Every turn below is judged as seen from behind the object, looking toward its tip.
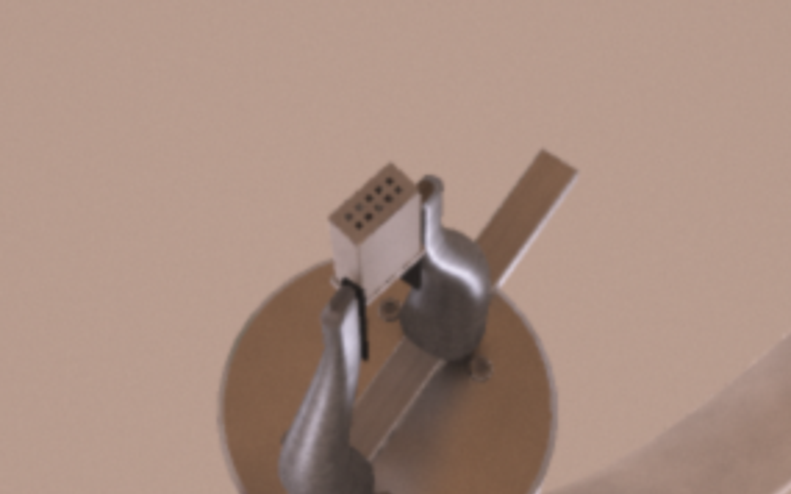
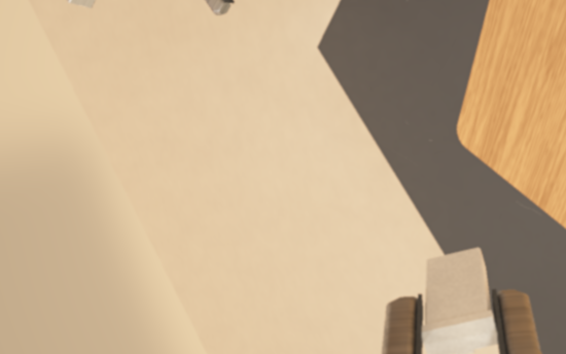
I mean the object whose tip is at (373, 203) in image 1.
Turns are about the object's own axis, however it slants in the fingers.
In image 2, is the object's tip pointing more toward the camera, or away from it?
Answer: Away
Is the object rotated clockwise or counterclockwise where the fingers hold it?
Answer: Counterclockwise
